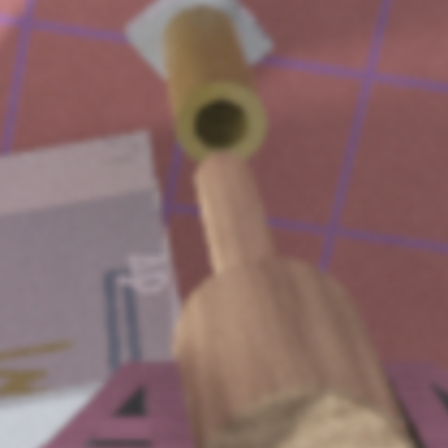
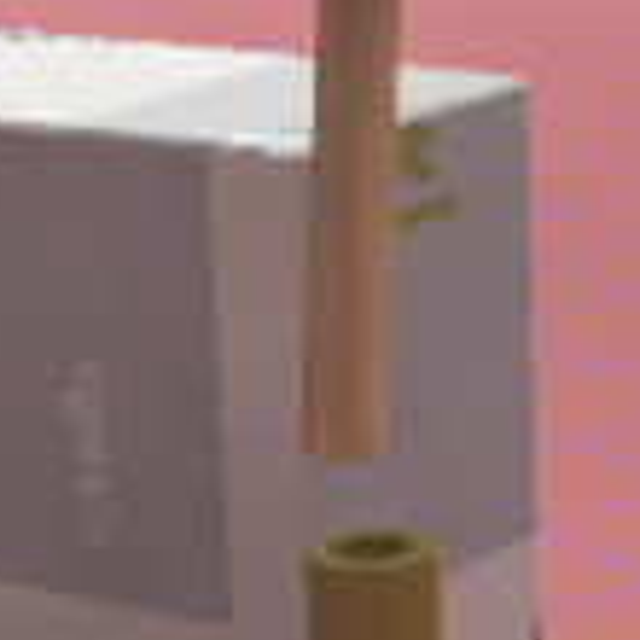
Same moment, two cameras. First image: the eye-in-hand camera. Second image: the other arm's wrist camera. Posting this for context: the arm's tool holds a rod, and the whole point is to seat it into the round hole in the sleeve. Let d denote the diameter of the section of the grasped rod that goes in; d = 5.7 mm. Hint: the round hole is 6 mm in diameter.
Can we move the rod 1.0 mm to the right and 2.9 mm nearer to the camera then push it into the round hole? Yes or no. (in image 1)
No. Swing the rod's back end 6° further from the camera, pivoting on its tip. Then make that move, and push it straight in.
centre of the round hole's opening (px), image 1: [221, 124]
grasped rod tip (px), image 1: [224, 178]
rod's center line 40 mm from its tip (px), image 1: [275, 369]
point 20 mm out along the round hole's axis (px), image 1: [243, 215]
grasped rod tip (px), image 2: [340, 450]
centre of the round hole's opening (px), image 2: [371, 547]
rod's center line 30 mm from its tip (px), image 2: [358, 27]
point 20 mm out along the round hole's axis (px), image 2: [360, 268]
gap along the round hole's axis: 6.4 mm
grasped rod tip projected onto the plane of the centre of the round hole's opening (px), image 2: [344, 538]
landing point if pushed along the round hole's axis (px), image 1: [217, 151]
